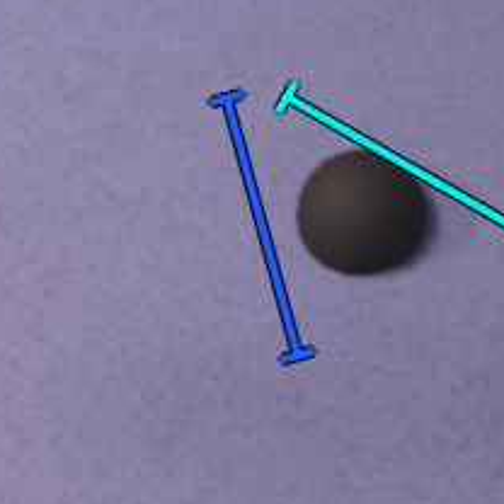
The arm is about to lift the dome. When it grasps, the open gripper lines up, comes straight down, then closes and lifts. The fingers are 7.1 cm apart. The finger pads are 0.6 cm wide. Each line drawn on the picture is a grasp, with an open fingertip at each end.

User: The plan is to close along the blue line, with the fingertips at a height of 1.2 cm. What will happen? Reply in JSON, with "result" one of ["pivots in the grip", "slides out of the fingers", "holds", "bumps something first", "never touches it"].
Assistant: {"result": "never touches it"}
